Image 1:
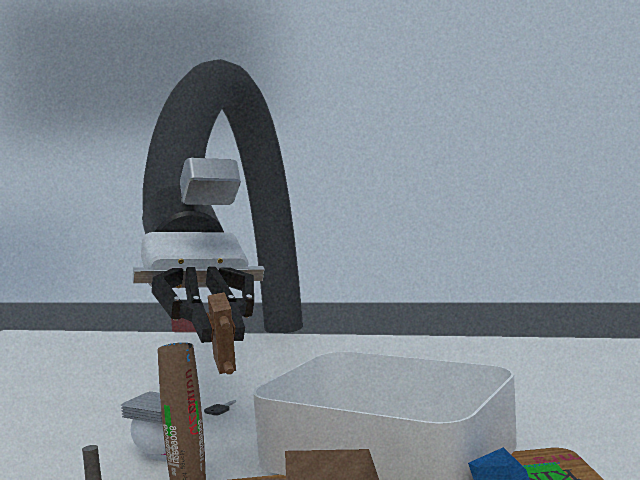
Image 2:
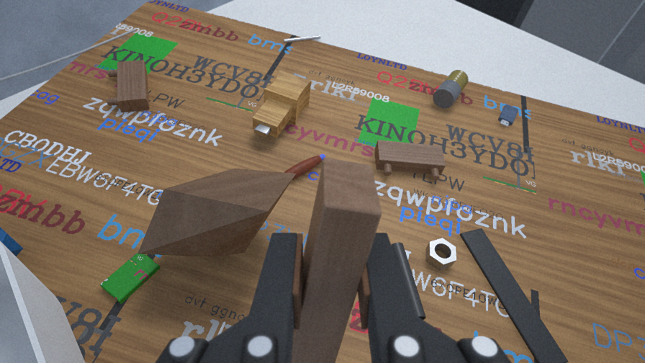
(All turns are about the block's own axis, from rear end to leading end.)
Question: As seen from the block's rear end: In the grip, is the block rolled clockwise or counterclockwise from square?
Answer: Clockwise
